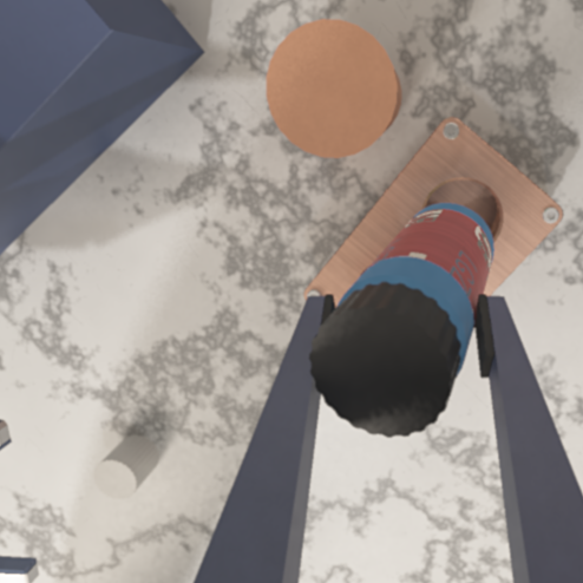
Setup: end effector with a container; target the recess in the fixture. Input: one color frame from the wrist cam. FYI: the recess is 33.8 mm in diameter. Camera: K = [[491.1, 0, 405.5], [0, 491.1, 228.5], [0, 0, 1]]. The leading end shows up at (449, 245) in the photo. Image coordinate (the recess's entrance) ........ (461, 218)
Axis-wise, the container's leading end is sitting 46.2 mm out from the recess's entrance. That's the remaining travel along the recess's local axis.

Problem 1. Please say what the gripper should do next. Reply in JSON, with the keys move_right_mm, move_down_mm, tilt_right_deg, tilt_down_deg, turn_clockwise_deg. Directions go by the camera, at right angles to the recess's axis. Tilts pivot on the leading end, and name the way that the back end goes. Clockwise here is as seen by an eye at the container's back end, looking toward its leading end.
{"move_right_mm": 4.8, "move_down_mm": 0.2, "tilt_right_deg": 9, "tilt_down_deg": -4, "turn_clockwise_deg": 0}
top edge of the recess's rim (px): (462, 180)
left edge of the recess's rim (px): (423, 217)
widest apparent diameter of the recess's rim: 77 px
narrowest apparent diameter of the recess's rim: 75 px
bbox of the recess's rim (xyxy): [423, 180, 500, 255]
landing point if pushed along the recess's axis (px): (450, 217)
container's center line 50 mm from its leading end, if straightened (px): (445, 297)
